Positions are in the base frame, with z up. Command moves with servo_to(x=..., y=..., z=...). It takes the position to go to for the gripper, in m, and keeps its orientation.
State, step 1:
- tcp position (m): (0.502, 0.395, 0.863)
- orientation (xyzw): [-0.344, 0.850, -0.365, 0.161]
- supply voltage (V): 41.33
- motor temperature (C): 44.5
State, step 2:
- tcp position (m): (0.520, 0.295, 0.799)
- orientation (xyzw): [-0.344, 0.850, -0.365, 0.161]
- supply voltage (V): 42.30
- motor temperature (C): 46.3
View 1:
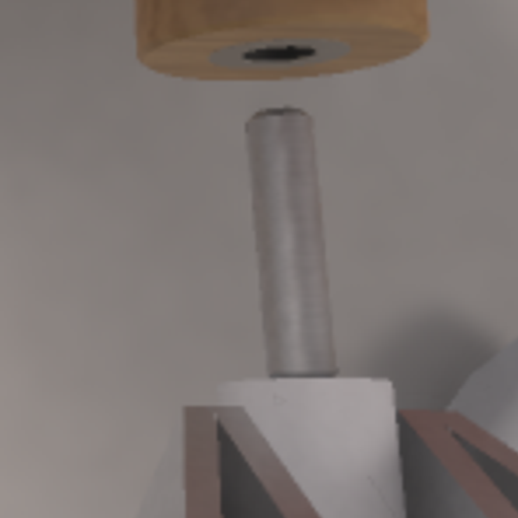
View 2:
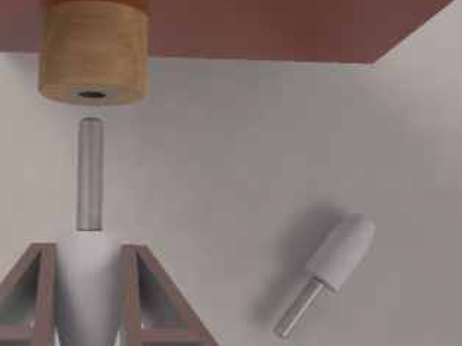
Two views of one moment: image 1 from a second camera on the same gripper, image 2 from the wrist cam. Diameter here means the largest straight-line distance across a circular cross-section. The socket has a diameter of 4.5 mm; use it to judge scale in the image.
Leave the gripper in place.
servo_to(x=0.520, y=0.295, z=0.799)
